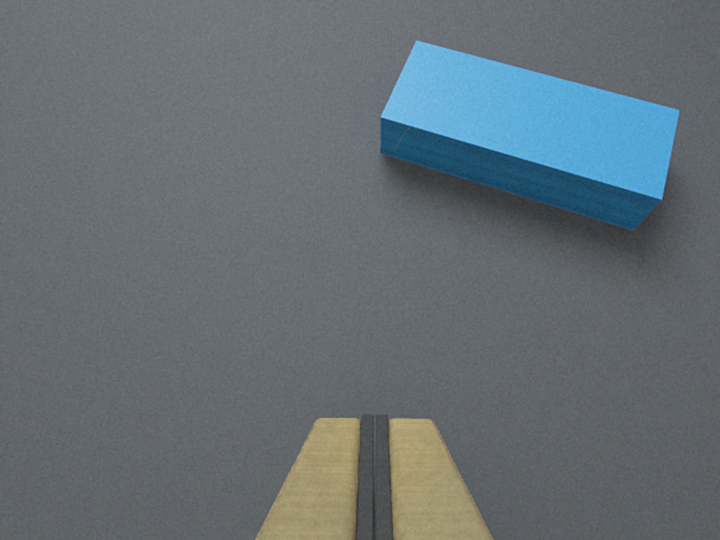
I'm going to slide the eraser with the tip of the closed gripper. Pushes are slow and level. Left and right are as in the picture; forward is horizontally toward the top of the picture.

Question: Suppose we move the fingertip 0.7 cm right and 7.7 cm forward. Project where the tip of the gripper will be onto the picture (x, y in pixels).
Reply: (403, 51)

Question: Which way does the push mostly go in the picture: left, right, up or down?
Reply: up

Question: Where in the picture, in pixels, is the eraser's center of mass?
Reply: (521, 132)

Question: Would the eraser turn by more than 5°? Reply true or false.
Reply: true
